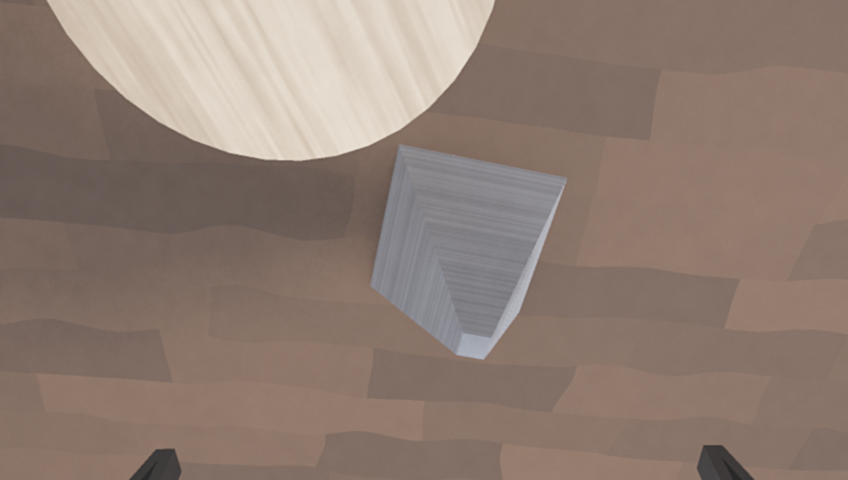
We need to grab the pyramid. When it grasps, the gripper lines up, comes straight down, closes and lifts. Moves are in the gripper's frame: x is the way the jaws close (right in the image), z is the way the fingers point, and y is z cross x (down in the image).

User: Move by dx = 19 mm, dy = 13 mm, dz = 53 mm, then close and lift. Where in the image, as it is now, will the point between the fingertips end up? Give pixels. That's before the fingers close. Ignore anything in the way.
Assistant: (510, 324)

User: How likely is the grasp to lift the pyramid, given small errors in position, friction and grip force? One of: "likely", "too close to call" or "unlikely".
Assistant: too close to call

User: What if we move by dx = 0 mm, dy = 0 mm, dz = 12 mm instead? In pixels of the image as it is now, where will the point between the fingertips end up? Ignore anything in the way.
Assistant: (436, 408)
